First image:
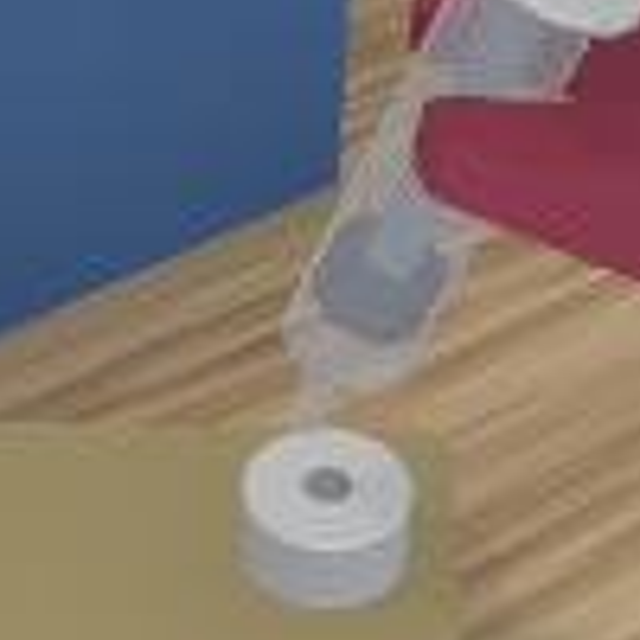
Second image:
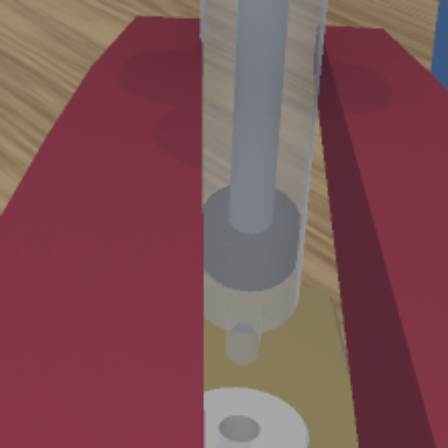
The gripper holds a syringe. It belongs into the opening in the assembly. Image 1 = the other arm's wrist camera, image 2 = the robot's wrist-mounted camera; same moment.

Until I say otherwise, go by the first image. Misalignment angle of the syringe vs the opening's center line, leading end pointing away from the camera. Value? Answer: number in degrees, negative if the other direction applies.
1.4
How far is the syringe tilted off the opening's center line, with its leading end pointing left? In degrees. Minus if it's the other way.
18.1
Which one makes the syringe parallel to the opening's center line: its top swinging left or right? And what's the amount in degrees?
left, 18.1°
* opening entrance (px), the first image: x=327, y=484
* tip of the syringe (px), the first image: x=303, y=422
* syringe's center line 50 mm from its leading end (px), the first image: x=499, y=51
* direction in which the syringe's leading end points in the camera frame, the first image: [-0.29, 0.63, 0.73]
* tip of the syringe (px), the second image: x=242, y=352
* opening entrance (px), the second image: x=239, y=428
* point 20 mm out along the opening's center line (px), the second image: x=250, y=287
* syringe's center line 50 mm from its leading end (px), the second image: x=261, y=35
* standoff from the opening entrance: 9.0 mm
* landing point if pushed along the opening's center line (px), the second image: x=237, y=414
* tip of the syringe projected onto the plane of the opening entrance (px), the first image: x=299, y=485
